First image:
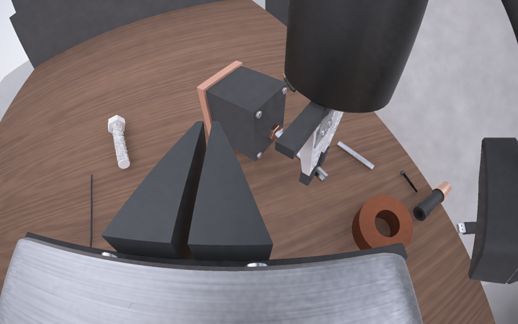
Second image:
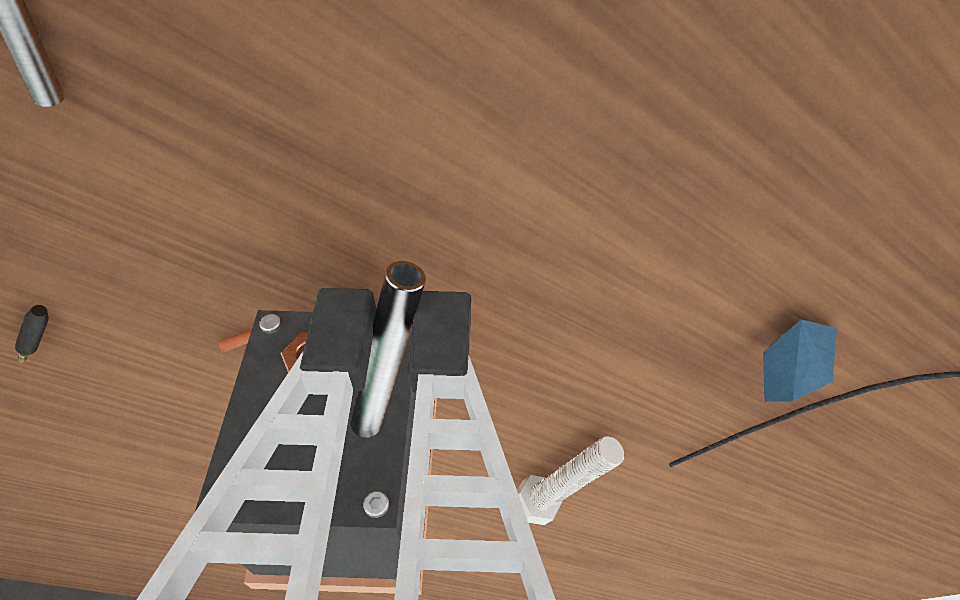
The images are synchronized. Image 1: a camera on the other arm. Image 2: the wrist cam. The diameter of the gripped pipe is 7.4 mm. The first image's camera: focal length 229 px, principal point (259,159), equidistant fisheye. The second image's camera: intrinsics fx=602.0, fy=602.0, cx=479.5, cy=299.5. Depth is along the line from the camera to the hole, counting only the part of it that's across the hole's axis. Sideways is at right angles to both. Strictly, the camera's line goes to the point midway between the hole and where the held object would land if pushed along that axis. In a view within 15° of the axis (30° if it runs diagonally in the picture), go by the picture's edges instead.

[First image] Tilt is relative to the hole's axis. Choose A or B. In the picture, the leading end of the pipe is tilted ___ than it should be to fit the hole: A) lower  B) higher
B
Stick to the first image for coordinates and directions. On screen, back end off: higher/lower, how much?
Lower, 14°
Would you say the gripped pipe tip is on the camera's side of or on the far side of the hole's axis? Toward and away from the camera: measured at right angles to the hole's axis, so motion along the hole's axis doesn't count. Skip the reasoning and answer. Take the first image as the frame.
Camera's side
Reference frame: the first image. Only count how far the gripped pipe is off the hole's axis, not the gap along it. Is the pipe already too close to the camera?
Yes
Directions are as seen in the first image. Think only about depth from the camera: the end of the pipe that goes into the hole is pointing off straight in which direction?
Away from the camera
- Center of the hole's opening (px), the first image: (276,133)
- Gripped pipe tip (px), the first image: (277,133)
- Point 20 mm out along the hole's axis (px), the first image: (293,142)
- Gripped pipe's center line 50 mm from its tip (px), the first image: (321,175)
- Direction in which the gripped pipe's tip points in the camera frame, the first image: [-0.64, -0.67, 0.39]
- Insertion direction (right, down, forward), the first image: [-0.81, -0.47, 0.35]
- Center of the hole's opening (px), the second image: (310,353)
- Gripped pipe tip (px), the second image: (365,423)
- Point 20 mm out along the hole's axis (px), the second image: (293,312)
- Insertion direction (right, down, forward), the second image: [-0.01, 0.61, 0.79]
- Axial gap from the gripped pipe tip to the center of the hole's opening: 13.8 mm
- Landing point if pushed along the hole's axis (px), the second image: (373,447)
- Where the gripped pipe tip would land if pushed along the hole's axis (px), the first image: (263,126)
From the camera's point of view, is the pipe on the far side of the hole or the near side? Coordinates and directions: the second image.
The near side
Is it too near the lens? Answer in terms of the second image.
Yes
